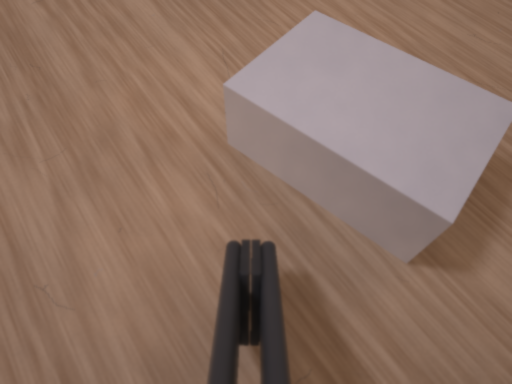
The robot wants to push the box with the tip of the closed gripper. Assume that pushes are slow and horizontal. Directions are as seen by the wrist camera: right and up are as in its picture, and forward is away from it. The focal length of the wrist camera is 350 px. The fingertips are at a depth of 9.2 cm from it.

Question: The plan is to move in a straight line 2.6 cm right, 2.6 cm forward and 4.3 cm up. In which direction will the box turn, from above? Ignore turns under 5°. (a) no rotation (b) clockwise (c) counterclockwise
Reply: b

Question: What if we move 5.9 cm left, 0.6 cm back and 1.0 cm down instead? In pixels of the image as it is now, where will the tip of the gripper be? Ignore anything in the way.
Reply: [10, 319]

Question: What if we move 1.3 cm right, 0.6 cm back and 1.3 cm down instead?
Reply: [302, 333]
